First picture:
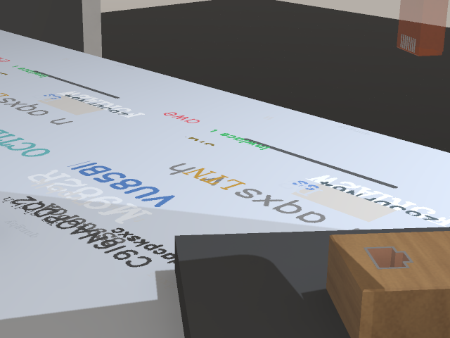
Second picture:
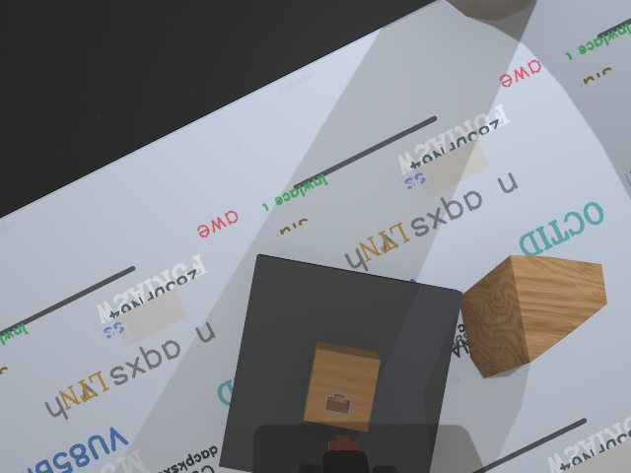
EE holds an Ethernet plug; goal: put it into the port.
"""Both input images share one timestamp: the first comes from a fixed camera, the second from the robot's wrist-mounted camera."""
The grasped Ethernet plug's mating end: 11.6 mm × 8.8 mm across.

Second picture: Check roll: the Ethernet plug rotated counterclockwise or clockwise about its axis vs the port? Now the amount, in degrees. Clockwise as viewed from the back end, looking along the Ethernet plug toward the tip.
9.5° counterclockwise
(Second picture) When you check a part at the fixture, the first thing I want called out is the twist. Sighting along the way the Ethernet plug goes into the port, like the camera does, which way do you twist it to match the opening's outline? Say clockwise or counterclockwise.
clockwise
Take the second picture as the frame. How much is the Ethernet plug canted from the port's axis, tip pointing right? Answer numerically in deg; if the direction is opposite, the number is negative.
0.0
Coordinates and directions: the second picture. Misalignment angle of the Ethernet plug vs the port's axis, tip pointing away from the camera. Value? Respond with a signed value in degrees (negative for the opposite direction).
0.0
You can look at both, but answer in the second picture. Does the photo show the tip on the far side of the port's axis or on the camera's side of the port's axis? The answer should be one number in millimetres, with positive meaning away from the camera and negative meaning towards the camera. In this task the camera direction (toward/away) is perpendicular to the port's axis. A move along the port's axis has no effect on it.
-4.5
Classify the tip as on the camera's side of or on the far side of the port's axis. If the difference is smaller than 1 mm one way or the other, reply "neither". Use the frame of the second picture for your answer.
Camera's side
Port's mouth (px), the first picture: (385, 257)
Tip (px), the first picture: (418, 51)
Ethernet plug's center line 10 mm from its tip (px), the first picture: (422, 12)
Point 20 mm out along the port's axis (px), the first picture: (392, 189)
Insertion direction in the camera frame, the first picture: [-0.02, 0.94, 0.33]
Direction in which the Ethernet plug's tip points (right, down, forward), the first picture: [-0.02, 0.94, 0.33]
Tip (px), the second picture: (342, 448)
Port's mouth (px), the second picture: (337, 405)
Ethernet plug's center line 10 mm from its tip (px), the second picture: (343, 461)
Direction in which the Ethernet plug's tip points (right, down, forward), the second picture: [0.01, -0.01, 1.00]
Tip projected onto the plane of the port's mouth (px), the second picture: (336, 396)
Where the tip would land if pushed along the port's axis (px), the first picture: (399, 254)
